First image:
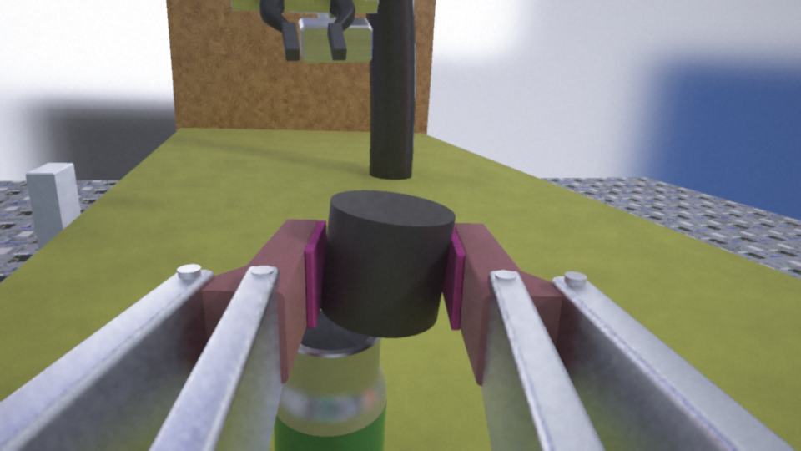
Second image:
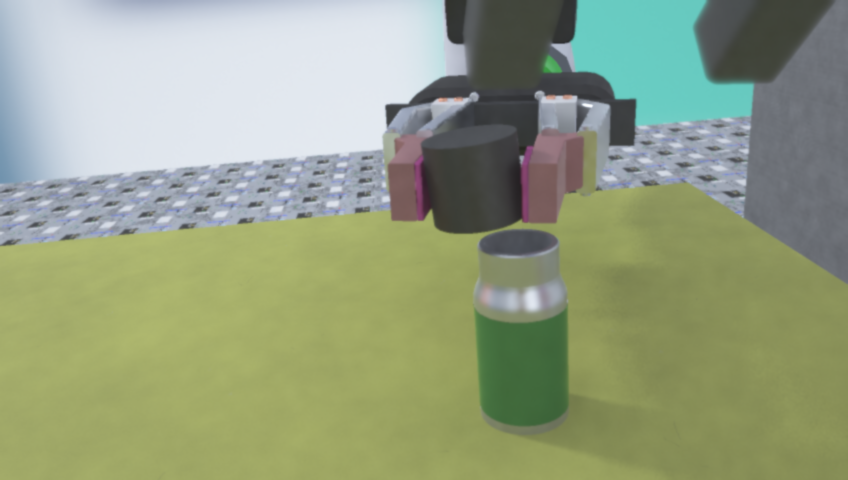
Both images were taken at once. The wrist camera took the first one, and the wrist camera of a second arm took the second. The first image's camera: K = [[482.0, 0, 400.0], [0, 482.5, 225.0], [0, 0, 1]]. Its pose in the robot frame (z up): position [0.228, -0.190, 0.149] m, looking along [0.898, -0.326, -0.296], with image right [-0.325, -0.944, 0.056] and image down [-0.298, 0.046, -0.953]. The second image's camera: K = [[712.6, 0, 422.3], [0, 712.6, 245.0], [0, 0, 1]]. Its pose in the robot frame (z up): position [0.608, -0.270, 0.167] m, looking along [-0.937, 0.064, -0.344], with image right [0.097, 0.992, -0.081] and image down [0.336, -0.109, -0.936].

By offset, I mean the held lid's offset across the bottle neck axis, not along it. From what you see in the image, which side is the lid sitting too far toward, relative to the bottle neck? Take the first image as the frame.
The right

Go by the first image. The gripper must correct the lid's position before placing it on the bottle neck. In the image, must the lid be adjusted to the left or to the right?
To the left

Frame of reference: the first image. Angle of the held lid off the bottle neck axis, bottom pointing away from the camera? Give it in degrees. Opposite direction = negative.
0

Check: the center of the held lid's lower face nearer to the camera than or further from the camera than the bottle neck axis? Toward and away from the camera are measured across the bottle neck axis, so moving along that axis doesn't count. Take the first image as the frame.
nearer

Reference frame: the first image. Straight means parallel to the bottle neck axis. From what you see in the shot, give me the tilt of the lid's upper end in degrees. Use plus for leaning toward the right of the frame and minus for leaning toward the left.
5°

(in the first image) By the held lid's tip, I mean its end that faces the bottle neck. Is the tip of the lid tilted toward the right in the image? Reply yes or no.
no

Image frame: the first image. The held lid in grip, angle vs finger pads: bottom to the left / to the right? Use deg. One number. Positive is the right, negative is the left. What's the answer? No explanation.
-6
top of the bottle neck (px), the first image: (331, 328)
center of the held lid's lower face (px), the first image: (379, 307)
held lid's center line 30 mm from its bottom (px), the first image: (392, 212)
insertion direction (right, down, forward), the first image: [-0.06, 0.95, 0.30]
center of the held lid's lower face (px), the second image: (480, 217)
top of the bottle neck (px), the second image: (518, 241)
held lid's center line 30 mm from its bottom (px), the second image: (468, 140)
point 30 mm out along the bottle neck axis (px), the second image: (515, 164)
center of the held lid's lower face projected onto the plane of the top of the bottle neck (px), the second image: (481, 239)
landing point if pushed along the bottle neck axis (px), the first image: (377, 333)

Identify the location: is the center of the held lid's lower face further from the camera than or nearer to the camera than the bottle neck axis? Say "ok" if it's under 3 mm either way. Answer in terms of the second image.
further
